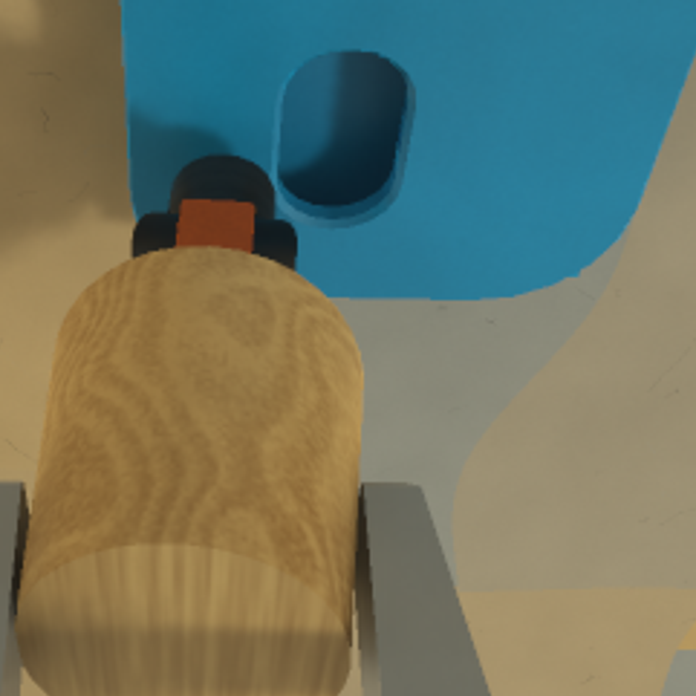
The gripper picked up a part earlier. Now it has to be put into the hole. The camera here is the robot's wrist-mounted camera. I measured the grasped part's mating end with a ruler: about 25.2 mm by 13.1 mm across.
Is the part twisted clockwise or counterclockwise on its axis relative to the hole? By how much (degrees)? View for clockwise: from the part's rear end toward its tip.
0°
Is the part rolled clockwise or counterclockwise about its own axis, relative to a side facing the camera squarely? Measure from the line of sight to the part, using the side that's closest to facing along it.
counterclockwise
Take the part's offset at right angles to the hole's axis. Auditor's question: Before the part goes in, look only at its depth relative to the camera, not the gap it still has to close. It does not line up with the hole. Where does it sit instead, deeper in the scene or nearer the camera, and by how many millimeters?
Deeper in the scene, 8.2 mm
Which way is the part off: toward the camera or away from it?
Away from the camera, 8.2 mm.
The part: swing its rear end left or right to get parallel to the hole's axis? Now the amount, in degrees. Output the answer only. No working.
right, 3°
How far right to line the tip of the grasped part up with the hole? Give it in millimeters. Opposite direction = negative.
15.1
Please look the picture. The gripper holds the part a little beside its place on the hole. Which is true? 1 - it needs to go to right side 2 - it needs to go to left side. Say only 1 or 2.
1
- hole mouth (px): (340,145)
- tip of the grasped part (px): (222,225)
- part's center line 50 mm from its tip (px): (191,561)
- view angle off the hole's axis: 42°
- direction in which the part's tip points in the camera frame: [0.08, -0.80, 0.59]
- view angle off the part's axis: 45°
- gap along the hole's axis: 5.0 mm
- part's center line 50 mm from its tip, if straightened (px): (219,563)
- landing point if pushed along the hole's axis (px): (223,198)
